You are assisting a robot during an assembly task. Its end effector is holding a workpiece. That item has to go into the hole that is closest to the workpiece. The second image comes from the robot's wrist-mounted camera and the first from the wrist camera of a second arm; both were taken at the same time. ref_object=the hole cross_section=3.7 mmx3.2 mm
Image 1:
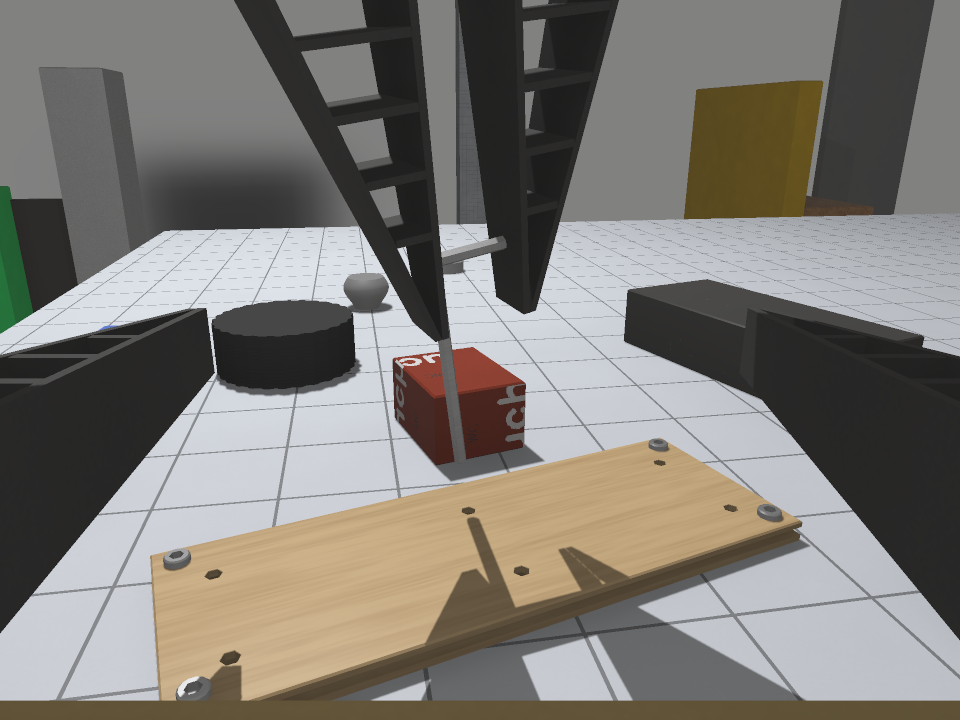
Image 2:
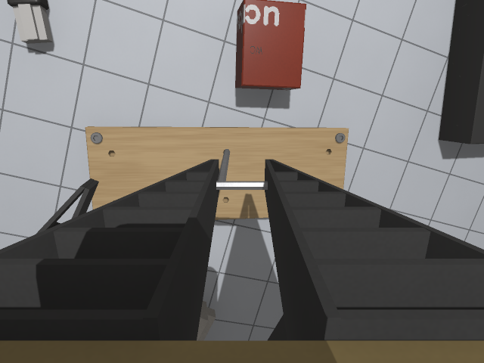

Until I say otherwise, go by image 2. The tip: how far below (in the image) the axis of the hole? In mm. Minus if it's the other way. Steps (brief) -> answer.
Tip at (227, 151), hole at (226, 152)
Gap along the axis ≈ 13.2 mm
Pushed straight in, it lands at (224, 148)
Its miss has a component of 4.3 px up in the image
Scale that way ≈ 1.78 px/mm
Offset = 4.3 / 1.78 = 2.4 mm
Answer: -2.4
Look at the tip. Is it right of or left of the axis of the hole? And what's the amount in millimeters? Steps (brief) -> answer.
Tip at (227, 151), hole at (226, 152)
Gap along the axis ≈ 13.2 mm
Pushed straight in, it lands at (224, 148)
Its miss has a component of 1.8 px left
Scale that way ≈ 1.78 px/mm
Offset = 1.8 / 1.78 = 1.0 mm
Answer: left, 1.0 mm
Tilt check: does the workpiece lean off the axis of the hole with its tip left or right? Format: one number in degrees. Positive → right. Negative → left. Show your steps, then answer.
Tip at (227, 151)
50 mm back along its center line: (221, 183)
If it were straight, that would be at (242, 169)
The difference has a component of 21.5 px left
At about 2.67 px/mm, that's 21.5 / 2.67 = 8.1 mm
Its back end leans asin(8.1 / 50) = 9° that way, so its tip points right
Answer: 9
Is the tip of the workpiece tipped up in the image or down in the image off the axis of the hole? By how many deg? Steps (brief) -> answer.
Tip at (227, 151)
50 mm back along its center line: (221, 183)
If it were straight, that would be at (242, 169)
The difference has a component of 12.8 px down in the image
At about 2.63 px/mm, that's 12.8 / 2.63 = 4.9 mm
Its back end leans asin(4.9 / 50) = 6° that way, so its tip points up in the image
Answer: up, 6°
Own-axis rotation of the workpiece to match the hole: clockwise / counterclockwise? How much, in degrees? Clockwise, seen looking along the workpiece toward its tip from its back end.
Hard to tell from this view: somewhere between 16° clockwise and 13° counterclockwise. I'd look again from closer, or from another side.
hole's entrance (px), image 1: (468, 510)
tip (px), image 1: (460, 460)
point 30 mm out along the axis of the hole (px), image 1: (468, 400)
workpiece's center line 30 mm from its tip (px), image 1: (446, 354)
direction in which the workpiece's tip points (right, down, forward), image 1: [0.10, 0.88, 0.47]
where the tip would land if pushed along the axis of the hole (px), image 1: (460, 506)
